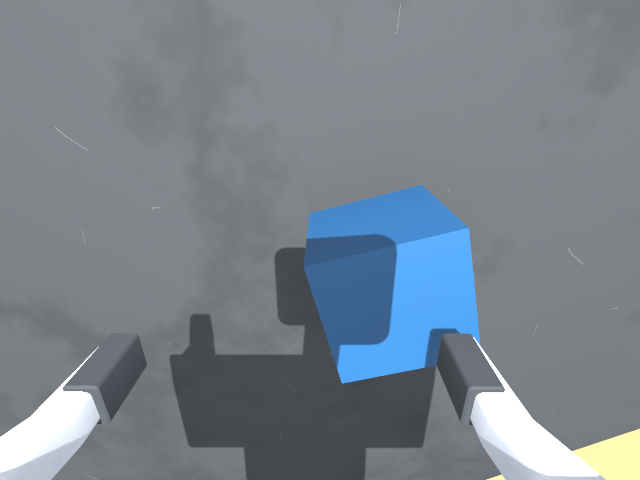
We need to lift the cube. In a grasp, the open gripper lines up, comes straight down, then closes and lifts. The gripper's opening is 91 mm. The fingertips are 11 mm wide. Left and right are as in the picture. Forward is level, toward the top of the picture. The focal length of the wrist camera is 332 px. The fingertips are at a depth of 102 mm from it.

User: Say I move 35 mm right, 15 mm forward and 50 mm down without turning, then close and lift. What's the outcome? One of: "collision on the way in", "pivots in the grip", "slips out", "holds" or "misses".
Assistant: holds

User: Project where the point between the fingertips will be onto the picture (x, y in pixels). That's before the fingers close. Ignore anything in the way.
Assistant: [382, 239]

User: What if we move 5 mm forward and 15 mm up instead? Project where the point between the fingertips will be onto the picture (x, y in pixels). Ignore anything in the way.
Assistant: [284, 374]

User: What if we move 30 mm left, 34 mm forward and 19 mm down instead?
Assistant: [197, 223]

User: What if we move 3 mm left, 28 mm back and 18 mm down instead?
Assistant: [290, 372]

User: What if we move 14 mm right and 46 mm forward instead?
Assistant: [339, 209]
